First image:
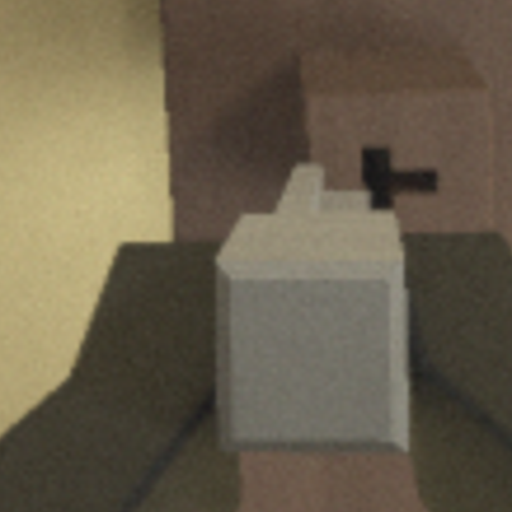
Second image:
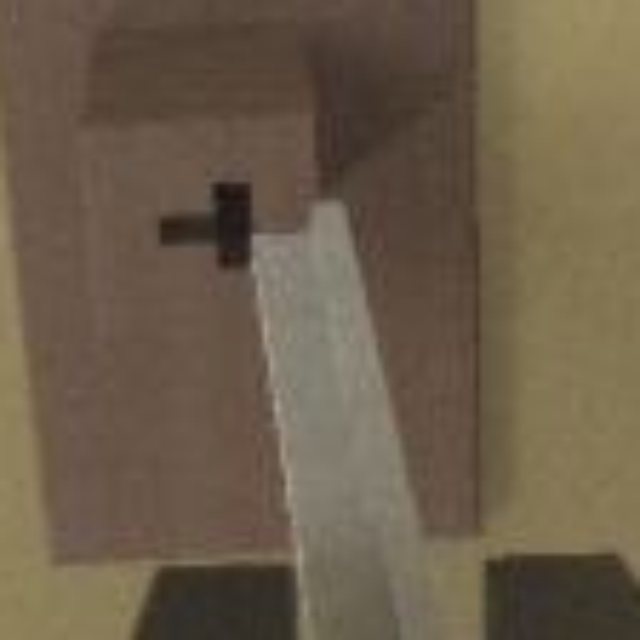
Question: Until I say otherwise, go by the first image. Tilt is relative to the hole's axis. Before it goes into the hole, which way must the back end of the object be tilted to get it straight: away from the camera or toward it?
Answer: The back end must be tilted 10° away from the camera.

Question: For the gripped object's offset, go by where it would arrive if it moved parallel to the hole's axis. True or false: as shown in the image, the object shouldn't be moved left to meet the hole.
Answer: True

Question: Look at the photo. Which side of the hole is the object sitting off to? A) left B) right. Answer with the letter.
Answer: A
